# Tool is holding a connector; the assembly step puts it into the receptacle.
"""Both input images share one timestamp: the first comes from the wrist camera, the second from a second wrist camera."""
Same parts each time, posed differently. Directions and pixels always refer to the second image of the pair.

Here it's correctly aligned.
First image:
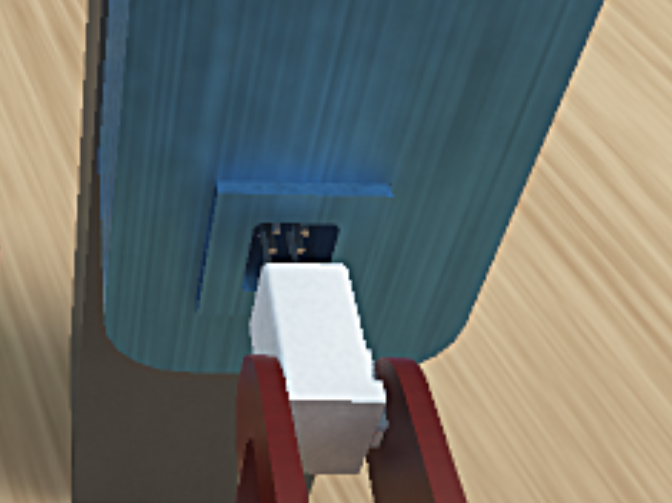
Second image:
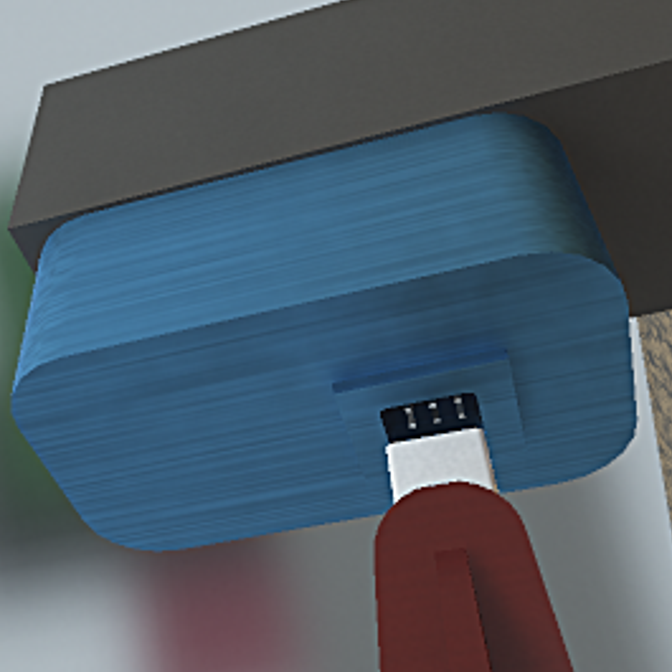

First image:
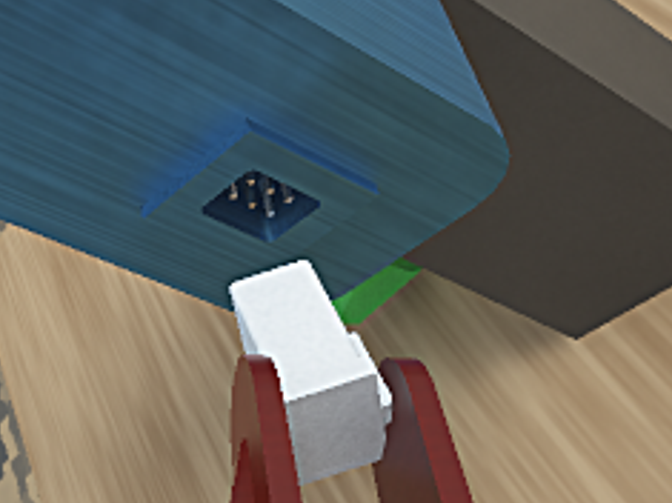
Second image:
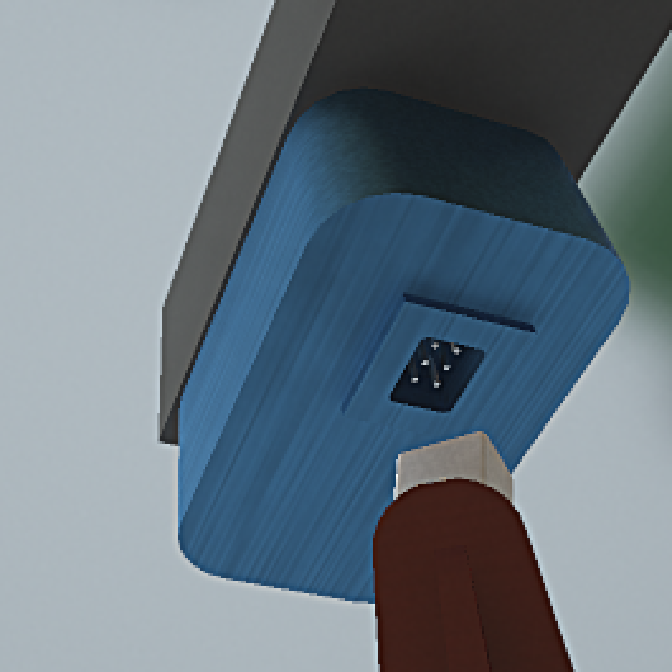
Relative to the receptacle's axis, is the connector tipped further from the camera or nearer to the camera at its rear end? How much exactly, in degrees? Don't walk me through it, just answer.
nearer, 7 deg
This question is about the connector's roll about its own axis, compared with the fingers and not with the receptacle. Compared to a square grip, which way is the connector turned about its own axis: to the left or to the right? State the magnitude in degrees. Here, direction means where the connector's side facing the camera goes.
left, 16 deg
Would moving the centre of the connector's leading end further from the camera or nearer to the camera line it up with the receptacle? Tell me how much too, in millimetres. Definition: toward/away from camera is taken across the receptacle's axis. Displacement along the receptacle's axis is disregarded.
nearer, 1.3 mm
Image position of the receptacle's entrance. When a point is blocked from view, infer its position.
(436, 376)
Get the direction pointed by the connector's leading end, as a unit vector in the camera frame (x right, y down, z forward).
[0.21, -0.54, 0.82]
